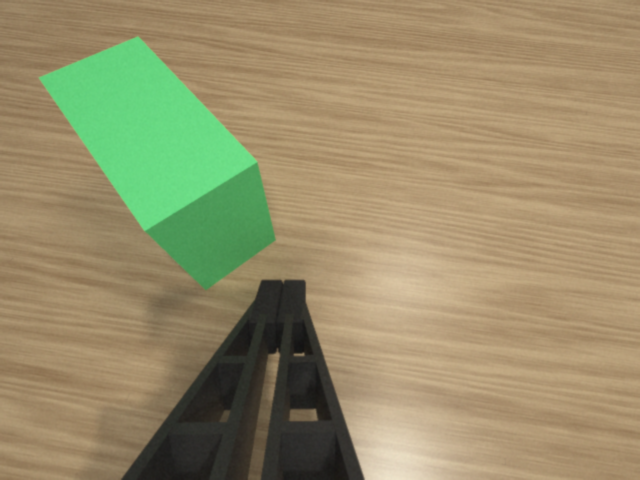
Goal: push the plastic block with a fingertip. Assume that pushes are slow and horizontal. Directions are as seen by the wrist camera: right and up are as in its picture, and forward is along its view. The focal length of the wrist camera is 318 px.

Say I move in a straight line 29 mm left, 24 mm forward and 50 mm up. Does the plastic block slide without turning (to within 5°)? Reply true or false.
false

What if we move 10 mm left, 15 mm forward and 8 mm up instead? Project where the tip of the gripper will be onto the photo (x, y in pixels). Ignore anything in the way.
[264, 267]

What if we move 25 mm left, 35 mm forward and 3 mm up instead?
[238, 274]

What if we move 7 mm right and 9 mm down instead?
[302, 319]
